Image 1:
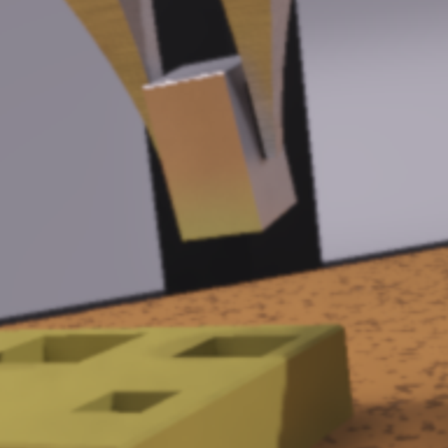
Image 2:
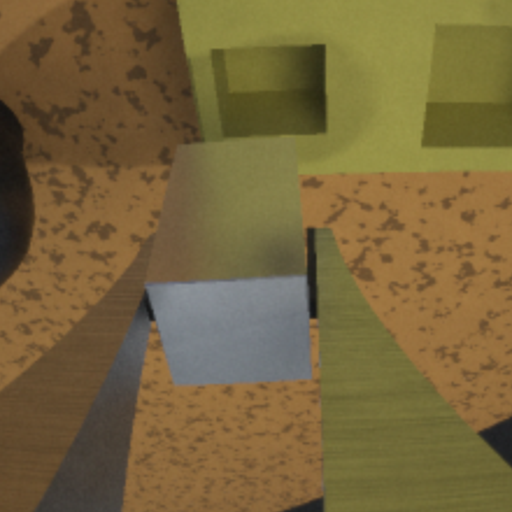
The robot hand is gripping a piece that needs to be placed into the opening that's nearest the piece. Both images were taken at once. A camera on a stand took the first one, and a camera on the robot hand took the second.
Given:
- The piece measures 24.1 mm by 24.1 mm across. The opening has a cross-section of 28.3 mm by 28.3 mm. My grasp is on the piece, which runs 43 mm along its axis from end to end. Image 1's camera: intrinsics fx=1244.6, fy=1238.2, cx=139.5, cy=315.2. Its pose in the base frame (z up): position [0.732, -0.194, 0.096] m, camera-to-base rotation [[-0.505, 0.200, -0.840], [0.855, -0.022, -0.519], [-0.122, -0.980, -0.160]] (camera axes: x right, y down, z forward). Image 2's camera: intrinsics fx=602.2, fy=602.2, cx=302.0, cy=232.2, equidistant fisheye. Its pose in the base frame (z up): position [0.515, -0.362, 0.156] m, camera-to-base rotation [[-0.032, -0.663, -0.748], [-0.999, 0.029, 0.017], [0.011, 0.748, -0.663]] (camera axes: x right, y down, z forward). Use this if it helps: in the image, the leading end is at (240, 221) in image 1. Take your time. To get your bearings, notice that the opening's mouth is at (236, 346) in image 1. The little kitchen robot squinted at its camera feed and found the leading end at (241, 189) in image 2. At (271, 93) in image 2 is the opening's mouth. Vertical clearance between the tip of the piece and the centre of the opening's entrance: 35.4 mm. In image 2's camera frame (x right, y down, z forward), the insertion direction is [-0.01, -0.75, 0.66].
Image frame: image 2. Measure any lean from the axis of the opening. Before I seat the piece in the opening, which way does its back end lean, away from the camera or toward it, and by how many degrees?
Toward the camera, by 11.6 degrees.
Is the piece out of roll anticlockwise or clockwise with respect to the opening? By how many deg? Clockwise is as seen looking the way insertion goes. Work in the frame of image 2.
0.0 deg
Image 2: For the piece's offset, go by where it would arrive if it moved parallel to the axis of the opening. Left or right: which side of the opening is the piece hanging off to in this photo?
left
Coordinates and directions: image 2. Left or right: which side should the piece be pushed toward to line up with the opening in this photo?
right
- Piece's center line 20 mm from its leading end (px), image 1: (222, 151)
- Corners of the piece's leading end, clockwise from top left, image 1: (182, 240), (219, 212), (296, 202), (262, 231)
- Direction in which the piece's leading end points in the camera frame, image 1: [0.26, 0.92, 0.30]
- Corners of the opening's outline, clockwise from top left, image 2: (209, 49), (325, 44), (326, 134), (223, 137)
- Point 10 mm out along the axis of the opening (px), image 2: (270, 116)
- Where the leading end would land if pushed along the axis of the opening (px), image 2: (250, 93)
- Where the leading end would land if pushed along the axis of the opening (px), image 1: (254, 346)
